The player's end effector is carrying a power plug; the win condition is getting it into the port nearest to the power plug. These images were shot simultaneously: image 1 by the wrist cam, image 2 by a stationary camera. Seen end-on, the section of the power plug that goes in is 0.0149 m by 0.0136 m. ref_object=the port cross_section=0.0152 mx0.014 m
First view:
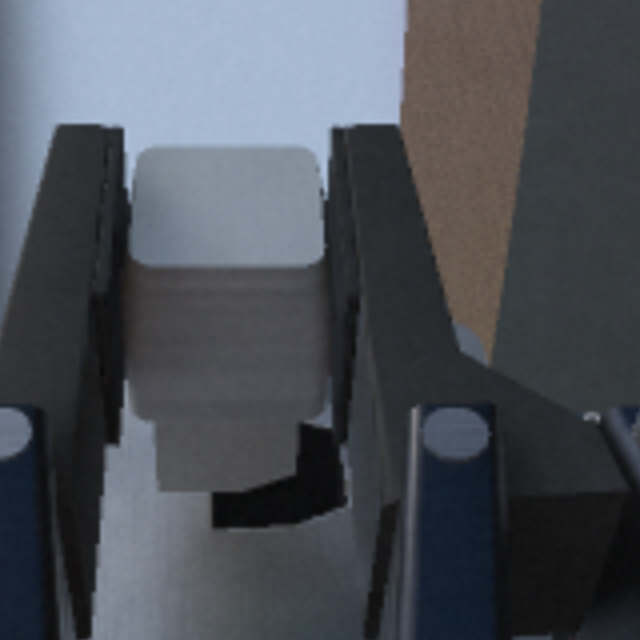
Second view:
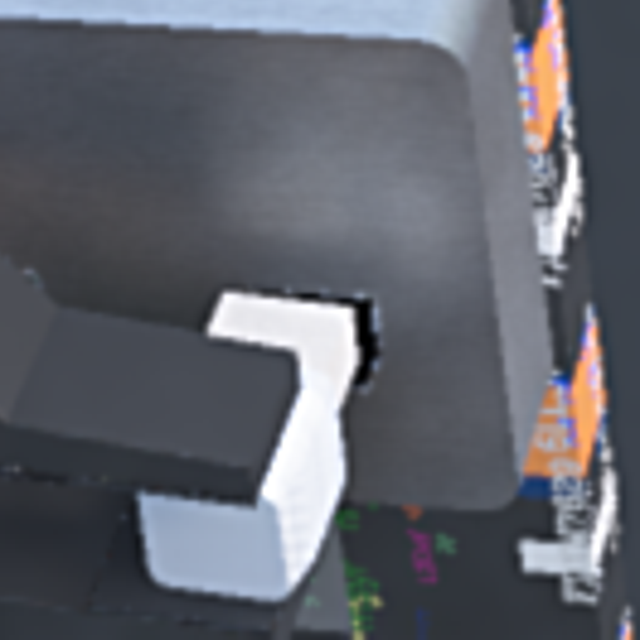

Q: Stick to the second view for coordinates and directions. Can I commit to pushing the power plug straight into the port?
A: Not yet. Tilt the power plug's back end 2 deg to the right and 3 deg nearer to the camera, pivoting on its tip. Shift the power plug 2.1 mm to the right and 4.6 mm further from the camera. Then guide it straight in.
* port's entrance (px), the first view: (277, 471)
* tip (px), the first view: (227, 435)
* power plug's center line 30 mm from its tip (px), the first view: (227, 217)
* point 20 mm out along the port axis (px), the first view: (274, 334)
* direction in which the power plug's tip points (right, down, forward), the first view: [0.00, 0.83, 0.56]
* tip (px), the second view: (293, 343)
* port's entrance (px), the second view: (314, 339)
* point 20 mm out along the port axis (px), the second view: (274, 457)
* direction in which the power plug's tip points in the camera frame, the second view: [0.26, -0.55, 0.79]
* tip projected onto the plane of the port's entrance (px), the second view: (306, 306)
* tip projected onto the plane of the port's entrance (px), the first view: (229, 476)

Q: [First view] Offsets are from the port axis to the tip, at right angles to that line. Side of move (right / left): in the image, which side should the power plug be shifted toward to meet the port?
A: Right

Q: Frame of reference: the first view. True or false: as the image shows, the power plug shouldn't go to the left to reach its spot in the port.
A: True
